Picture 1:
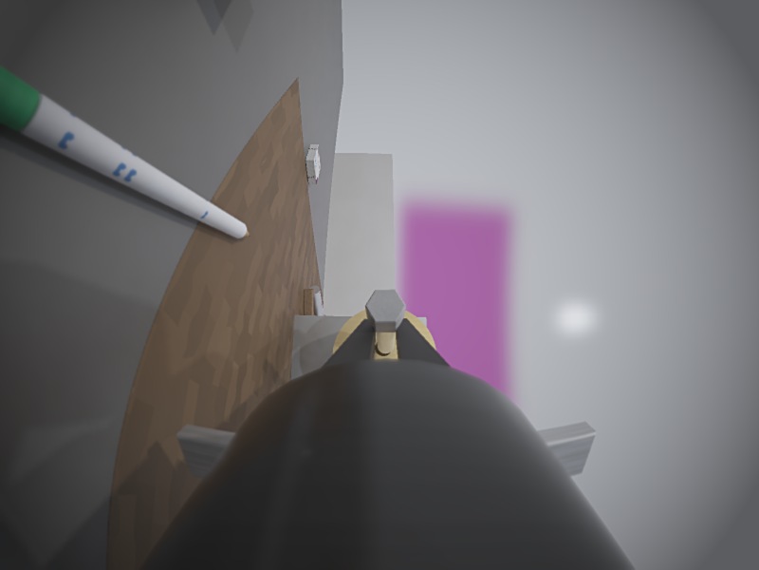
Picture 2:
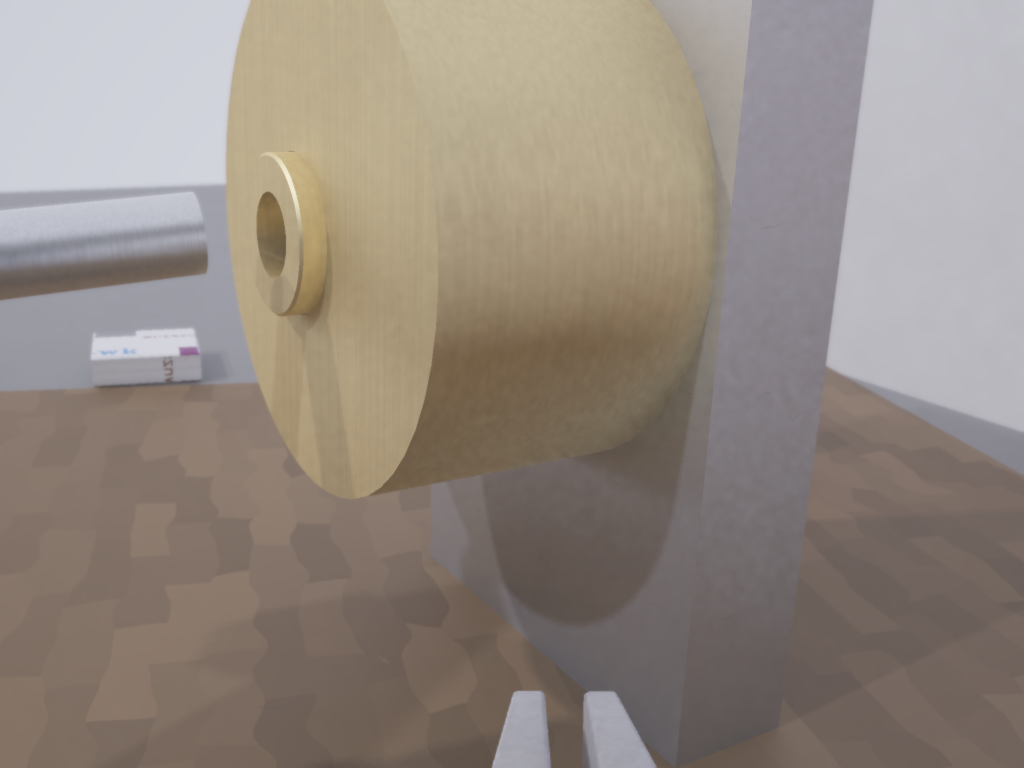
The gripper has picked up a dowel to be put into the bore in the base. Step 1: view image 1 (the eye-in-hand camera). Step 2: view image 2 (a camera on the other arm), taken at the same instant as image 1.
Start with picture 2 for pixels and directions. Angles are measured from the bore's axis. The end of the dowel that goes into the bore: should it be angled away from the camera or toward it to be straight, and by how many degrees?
Away from the camera, 6°
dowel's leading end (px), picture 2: [198, 233]
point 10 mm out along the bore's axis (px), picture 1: [384, 345]
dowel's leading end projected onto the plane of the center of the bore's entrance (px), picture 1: [384, 347]
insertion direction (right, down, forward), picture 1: [-0.06, 0.35, 0.94]
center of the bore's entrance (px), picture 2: [270, 235]
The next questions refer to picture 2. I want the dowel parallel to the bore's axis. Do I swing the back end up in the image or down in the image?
up
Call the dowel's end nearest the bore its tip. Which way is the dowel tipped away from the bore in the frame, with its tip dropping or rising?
rising
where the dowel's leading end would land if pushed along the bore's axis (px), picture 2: [270, 229]
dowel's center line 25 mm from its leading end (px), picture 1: [385, 335]
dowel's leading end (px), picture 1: [385, 345]
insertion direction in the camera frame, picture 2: [0.85, -0.12, 0.51]
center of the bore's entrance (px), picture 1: [383, 347]
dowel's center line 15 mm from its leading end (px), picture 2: [79, 246]
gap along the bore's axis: 10 mm
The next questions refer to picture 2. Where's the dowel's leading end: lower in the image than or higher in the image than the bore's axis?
higher
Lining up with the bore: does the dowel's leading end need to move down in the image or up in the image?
down
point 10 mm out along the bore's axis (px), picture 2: [198, 239]
